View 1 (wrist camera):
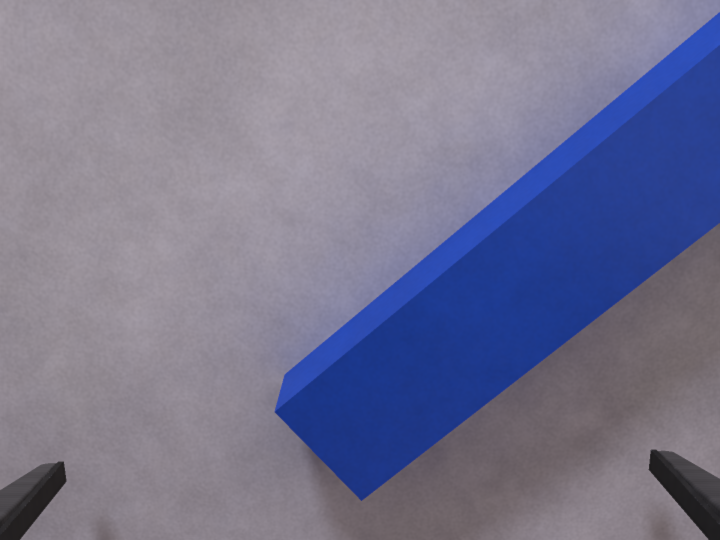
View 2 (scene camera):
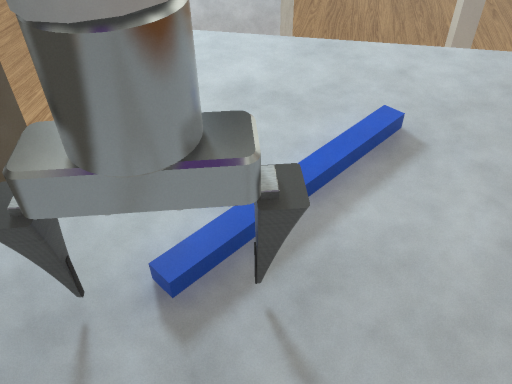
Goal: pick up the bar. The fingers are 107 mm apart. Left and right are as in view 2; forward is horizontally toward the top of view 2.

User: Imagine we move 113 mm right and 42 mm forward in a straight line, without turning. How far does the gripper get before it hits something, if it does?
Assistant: About 43 mm
